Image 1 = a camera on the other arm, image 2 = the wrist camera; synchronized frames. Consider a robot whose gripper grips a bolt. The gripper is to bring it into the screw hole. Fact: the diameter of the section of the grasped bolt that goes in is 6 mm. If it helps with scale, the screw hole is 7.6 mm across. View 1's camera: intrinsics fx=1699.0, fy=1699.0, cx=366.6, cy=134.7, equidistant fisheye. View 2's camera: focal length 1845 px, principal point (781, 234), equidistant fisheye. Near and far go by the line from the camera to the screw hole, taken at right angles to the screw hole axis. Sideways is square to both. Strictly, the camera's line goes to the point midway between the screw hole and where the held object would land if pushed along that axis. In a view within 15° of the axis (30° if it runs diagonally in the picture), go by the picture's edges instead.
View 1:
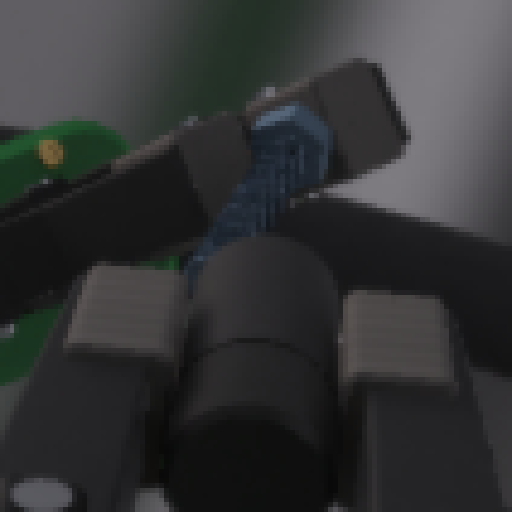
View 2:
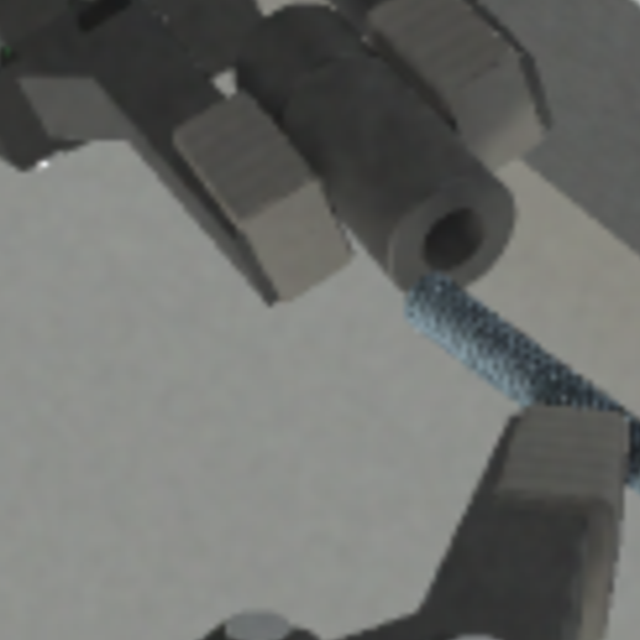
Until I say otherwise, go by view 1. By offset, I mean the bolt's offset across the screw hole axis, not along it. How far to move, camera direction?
1 mm toward the camera.
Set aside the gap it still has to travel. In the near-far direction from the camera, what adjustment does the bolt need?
Move it nearer the camera.
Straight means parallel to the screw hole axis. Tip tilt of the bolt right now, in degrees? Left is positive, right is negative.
+12°
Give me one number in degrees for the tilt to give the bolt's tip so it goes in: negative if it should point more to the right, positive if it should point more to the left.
-12°
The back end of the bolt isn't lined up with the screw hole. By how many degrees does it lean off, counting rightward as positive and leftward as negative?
+12°
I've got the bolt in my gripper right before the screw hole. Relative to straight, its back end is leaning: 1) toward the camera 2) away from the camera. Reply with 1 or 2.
1
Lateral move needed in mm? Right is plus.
6 mm
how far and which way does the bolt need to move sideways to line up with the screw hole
6 mm right
